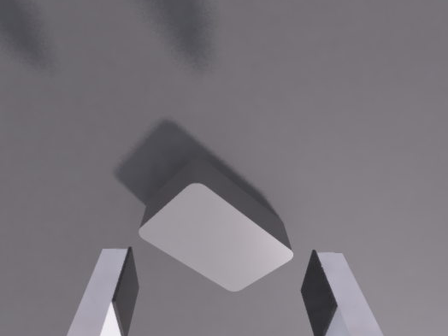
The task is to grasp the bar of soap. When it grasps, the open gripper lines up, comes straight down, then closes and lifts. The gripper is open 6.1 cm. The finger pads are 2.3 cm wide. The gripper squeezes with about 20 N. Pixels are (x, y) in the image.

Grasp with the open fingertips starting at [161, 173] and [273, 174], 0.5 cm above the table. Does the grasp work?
No
